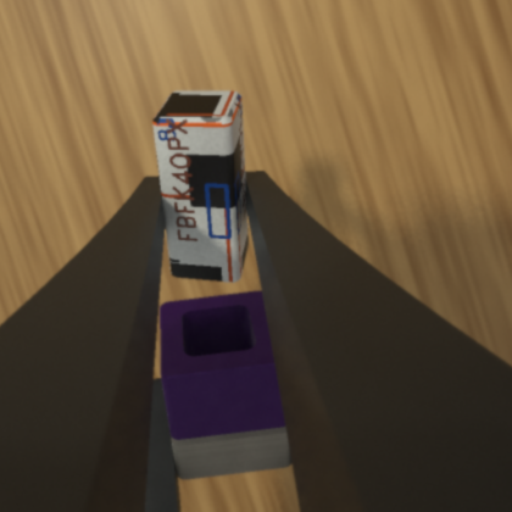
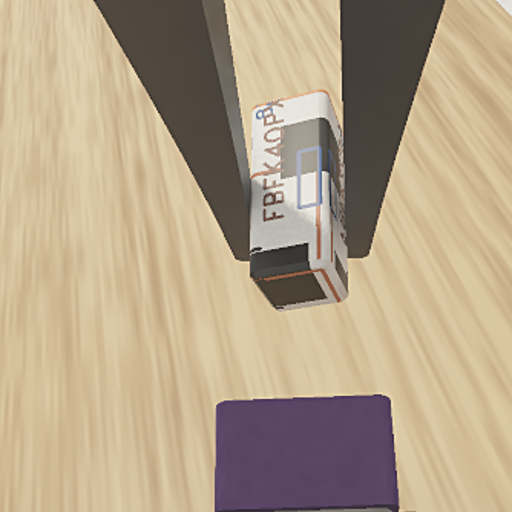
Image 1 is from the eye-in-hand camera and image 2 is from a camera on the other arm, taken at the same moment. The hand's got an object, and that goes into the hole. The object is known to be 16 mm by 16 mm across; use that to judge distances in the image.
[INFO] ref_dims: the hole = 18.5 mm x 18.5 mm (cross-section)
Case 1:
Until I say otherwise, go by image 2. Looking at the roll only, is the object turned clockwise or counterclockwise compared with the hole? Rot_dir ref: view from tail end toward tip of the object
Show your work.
Across its tip, its midline runs from [266, 296] to [335, 284]
Matched to the hole, that would run from [263, 290] to [336, 289]
So it's rolled about 16° clockwise
Final answer: Clockwise
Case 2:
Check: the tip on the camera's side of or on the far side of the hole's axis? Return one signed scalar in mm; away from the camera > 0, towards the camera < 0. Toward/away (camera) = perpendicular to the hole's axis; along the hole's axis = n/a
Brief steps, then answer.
Image 2: tip at [300, 290], hole at [303, 431]
Image 1: tip at [211, 260], hole at [217, 329]
Let g be the gap along the axis, d the offset away from image 2's camera, and s the offset to the right in image 2
s ≈ 0.3 mm
In image 2 it looks 27.3 mm out along the axis: 0.92 g - 0.4 d = 27.3
In image 1 it looks 15.2 mm out along the axis: 0.79 g + 0.62 d + 0.01 s = 15.2
Solving: g = 26.0 mm, d = -8.6 mm
Final answer: -8.6
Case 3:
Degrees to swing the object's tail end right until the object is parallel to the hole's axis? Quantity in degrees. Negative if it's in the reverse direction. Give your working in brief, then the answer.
Tip at [300, 290]
30 mm back along its center line: [299, 159]
If it were straight, that would be at [295, 168]
The difference has a component of 3.9 px right
At about 4.86 px/mm, that's 3.9 / 4.86 = 0.8 mm
Its tail end leans asin(0.8 / 30) = 2° that way, so its tip points left
Final answer: -2
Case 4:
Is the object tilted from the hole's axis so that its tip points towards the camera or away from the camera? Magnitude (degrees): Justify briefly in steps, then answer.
Tip at [300, 290]
30 mm back along its center line: [299, 159]
If it were straight, that would be at [295, 168]
The difference has a component of 9.7 px towards the camera
At about 3.59 px/mm, that's 9.7 / 3.59 = 2.7 mm
Its tail end leans asin(2.7 / 30) = 5° that way, so its tip points away from the camera
Final answer: 5° away
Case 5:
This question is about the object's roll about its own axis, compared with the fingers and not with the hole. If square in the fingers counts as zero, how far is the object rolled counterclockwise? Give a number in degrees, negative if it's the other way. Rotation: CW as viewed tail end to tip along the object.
-13
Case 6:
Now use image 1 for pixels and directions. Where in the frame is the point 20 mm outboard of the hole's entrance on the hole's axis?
[209, 263]
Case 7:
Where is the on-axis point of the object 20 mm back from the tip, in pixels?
[205, 186]
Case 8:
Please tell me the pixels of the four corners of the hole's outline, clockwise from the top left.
[181, 311], [247, 303], [257, 348], [183, 357]
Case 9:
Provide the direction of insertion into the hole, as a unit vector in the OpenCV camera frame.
[0.12, 0.93, 0.35]
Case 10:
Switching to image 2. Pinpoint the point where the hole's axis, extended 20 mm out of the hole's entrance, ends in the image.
[300, 340]
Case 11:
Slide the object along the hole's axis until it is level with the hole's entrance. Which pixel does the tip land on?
[304, 412]
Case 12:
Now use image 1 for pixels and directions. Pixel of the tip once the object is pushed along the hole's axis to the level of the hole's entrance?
[221, 351]
